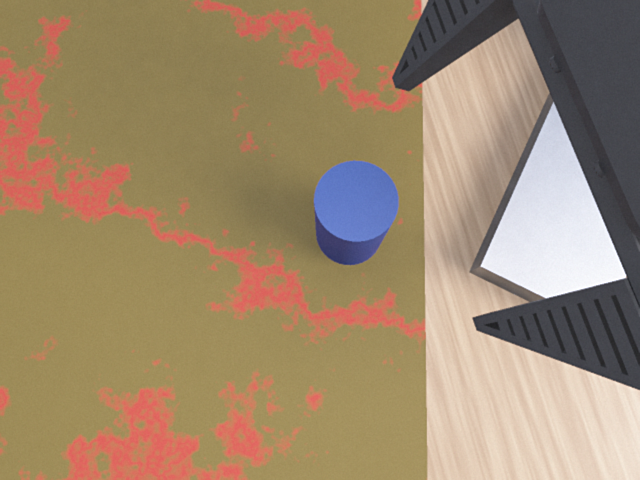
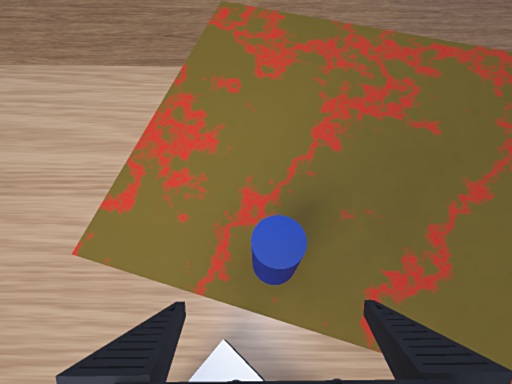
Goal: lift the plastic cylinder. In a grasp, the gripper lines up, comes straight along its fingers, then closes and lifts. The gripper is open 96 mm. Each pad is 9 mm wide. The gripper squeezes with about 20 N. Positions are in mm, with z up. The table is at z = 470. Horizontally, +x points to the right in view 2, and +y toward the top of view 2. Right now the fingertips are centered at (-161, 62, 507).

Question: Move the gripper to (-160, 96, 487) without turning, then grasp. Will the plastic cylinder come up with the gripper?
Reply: Yes
